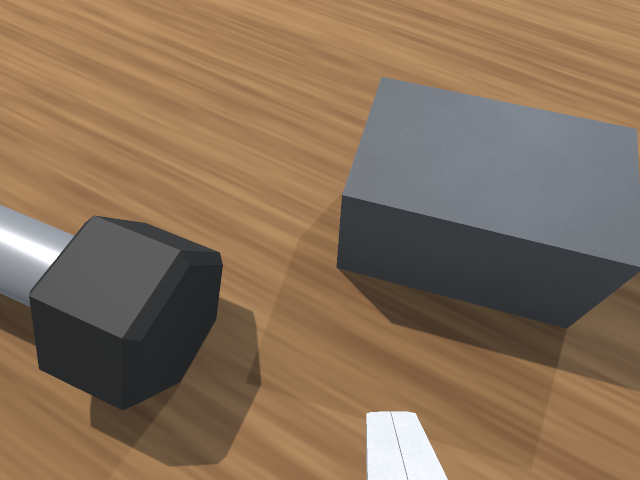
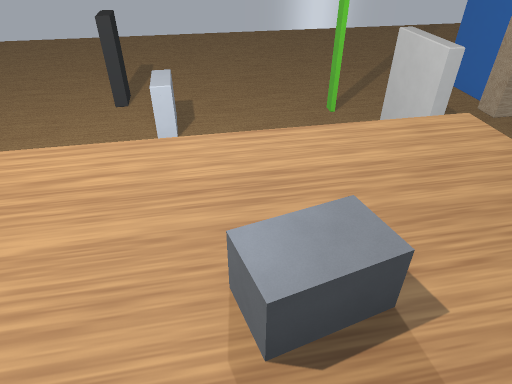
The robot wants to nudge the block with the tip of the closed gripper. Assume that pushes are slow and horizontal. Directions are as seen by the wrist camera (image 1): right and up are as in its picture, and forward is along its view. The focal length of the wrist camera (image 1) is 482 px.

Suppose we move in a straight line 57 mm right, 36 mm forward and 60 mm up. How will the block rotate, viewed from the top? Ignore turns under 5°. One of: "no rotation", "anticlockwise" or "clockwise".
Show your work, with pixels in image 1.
The push goes from [389, 418] to [540, 207].
In image 1, it goes mostly up.
The center of mass is at [474, 203]. Projected to the push's height, it's at [468, 216].
The push's line passes right of the center of mass.
Pushing up, right of the center of mass, turns it counterclockwise.
Answer: anticlockwise
